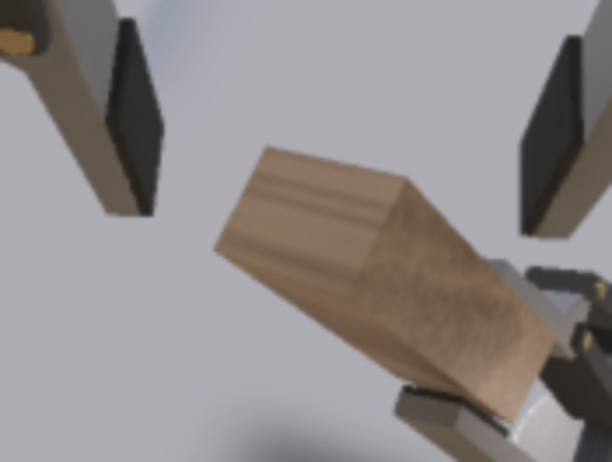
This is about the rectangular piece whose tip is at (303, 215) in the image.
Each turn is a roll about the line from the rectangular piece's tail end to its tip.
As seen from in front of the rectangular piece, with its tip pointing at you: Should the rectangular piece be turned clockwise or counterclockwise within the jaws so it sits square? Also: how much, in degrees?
Counterclockwise, 9°
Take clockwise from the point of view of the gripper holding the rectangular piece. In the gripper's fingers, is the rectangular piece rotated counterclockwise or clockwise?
Counterclockwise
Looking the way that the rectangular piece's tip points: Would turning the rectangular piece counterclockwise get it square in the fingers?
No
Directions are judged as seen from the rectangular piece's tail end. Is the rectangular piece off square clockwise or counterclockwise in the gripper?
Counterclockwise
